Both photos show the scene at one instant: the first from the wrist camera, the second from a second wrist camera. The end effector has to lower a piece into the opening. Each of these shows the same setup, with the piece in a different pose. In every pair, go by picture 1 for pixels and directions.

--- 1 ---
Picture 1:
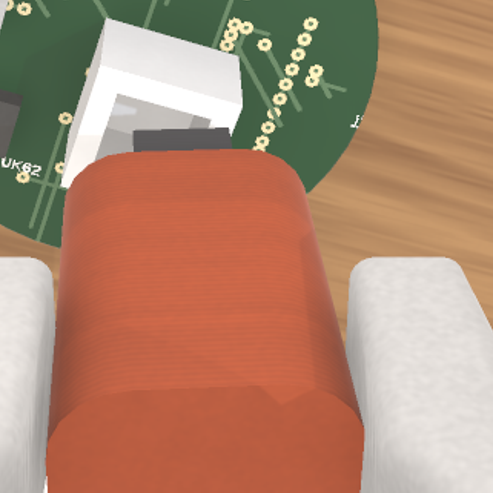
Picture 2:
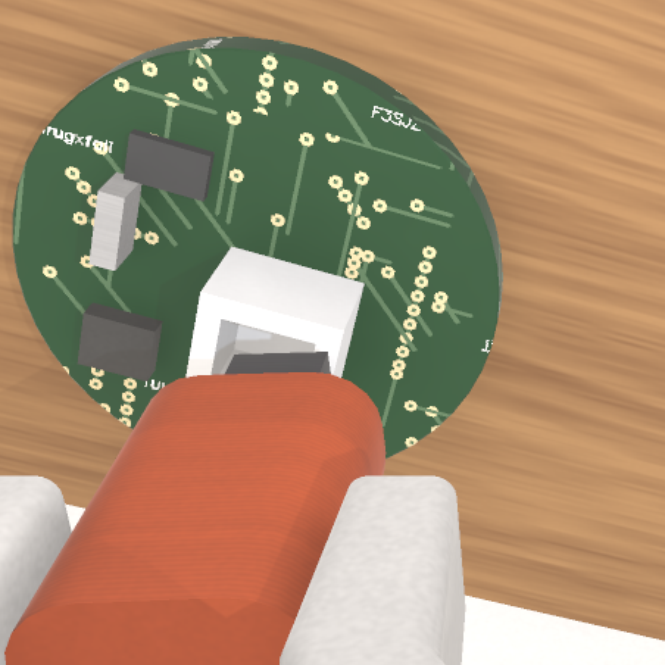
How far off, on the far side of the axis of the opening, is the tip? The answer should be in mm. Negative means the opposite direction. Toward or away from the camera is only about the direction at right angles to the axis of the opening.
1.5
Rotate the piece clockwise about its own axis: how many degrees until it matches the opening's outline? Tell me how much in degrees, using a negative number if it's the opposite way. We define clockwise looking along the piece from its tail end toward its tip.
18
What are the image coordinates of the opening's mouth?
x=150, y=146
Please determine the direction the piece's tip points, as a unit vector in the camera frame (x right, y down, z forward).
[-0.06, -0.46, 0.89]

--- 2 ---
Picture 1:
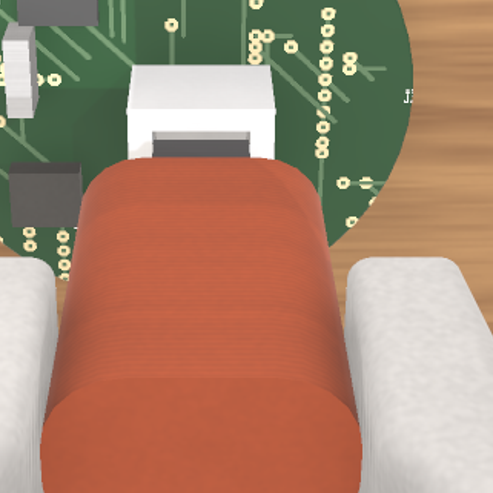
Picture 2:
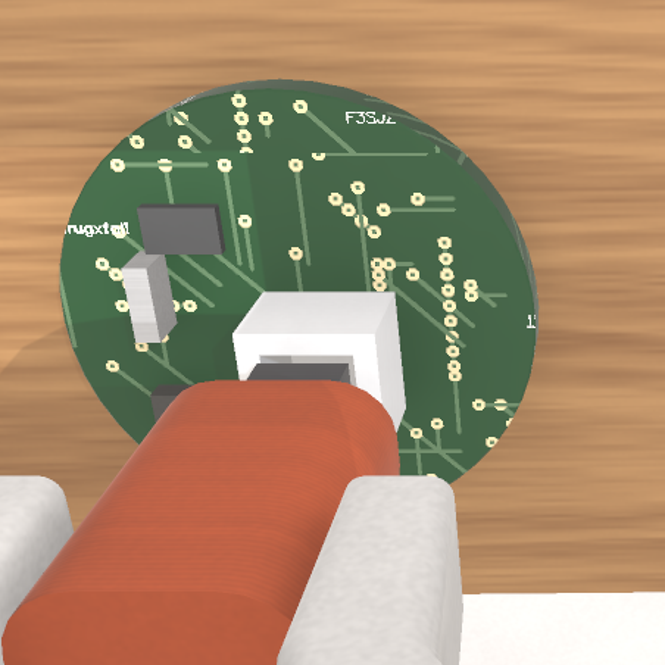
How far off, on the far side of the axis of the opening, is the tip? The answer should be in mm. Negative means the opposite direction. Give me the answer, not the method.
0.0
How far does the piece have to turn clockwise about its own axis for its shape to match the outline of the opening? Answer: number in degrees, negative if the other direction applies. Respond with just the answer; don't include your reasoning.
0
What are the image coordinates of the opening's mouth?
x=201, y=174
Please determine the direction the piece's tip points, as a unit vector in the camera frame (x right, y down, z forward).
[0.00, -0.42, 0.91]

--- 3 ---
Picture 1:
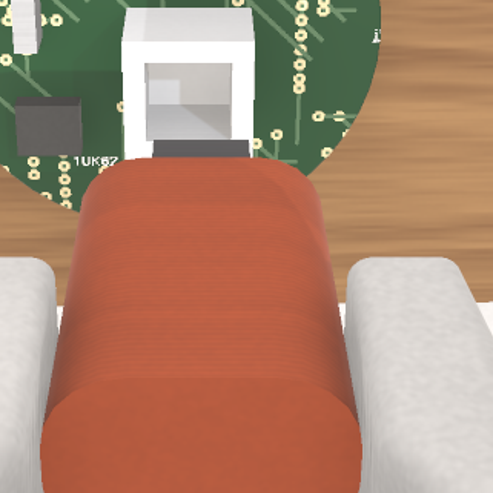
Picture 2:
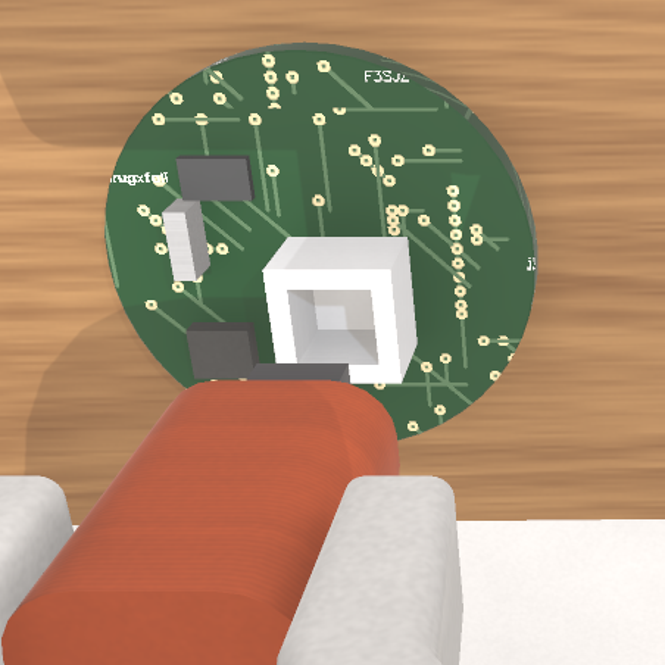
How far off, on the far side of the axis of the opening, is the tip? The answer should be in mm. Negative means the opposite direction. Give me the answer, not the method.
0.6
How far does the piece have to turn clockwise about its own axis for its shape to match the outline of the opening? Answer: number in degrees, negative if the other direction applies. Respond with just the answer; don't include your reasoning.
0
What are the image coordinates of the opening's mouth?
x=188, y=102
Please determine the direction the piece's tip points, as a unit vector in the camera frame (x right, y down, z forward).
[0.00, -0.42, 0.91]
